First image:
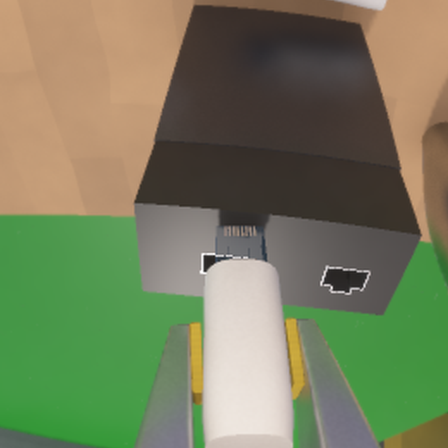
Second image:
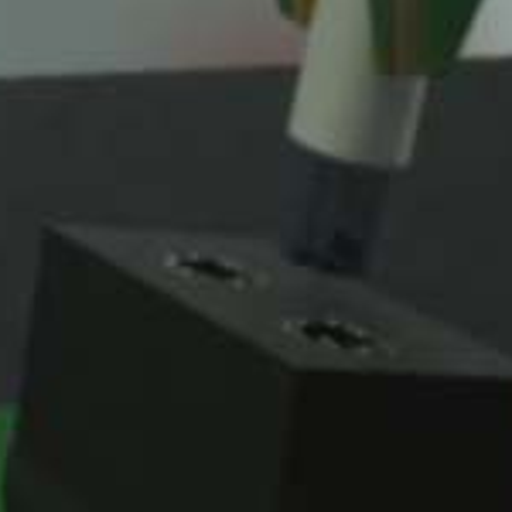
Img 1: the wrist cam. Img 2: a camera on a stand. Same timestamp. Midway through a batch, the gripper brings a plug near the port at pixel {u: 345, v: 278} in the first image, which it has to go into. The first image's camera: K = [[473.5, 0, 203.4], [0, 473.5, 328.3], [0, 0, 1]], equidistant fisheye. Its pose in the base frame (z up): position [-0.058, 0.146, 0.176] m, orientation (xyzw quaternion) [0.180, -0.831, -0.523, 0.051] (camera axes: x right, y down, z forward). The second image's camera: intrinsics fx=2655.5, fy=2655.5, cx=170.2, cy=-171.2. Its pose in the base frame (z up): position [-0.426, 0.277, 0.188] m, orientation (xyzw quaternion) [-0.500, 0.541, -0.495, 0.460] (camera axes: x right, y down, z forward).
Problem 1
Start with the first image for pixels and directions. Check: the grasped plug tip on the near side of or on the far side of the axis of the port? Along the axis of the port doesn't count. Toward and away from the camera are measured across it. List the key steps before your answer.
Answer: The first image: tip at [239, 235], port at [345, 278]
The second image: tip at [322, 263], port at [340, 335]
Let g be the gap along the axis, d the offset away from the first image's camera, and s the offset to the right in the first image
s ≈ -27.5 mm
In the first image it looks -13.9 mm out along the axis: 0.74 g + 0.67 d + 0.09 s = -13.9
In the second image it looks 8.7 mm out along the axis: 0.98 g - 0.13 d - 0.14 s = 8.7
Solving: g = 2.3 mm, d = -19.6 mm
Answer: near side
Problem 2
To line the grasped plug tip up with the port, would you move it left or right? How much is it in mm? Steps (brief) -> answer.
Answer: Tip at [239, 235], port at [345, 278]
Gap along the axis ≈ 2.3 mm
Pushed straight in, it lands at [239, 229]
Its miss has a component of 103.7 px left
Scale that way ≈ 3.77 px/mm
Offset = 103.7 / 3.77 = 27.5 mm
Answer: right, 27.5 mm
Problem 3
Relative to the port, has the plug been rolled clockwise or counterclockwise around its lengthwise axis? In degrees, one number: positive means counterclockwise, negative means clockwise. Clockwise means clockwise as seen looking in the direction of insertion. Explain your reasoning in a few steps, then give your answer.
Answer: Across its tip, its midline runs from [215, 235] to [262, 235]
Matched to the port, that would run from [215, 234] to [262, 236]
So it's rolled about 2° counterclockwise
Answer: 2
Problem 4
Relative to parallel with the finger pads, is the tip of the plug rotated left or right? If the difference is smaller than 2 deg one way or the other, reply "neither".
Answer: right
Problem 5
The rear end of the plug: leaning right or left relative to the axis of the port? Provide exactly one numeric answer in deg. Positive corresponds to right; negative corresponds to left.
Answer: 5
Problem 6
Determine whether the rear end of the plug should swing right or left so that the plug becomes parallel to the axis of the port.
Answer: left
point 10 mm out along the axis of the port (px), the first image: [348, 306]
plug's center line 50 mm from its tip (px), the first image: [248, 418]
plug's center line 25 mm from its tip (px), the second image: [362, 75]
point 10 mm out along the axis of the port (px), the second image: [353, 251]
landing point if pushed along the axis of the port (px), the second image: [319, 281]
